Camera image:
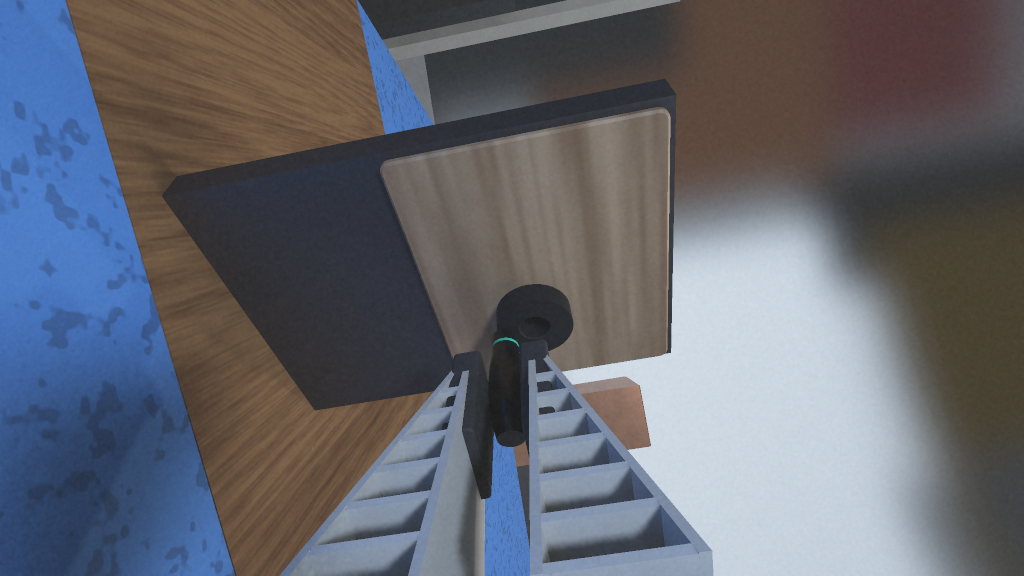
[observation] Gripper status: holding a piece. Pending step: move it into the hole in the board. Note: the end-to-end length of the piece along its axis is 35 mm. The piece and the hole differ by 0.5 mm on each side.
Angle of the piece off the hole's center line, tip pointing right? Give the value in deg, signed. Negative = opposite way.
0
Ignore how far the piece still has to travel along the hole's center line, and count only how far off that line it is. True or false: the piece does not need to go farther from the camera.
True
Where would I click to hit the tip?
(504, 337)
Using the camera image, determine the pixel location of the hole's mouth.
(535, 328)
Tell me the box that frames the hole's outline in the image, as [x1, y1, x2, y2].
[520, 317, 550, 338]
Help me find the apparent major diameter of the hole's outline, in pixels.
30
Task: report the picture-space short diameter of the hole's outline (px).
20
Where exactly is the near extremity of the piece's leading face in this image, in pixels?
(503, 328)
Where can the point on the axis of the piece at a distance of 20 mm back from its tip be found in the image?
(508, 391)
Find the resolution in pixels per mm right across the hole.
3.4
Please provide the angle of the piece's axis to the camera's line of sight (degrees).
47
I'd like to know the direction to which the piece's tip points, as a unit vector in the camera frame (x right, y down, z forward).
[-0.06, -0.67, 0.74]
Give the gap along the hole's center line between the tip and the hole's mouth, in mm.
1
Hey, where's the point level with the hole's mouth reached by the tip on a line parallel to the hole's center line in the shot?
(504, 334)
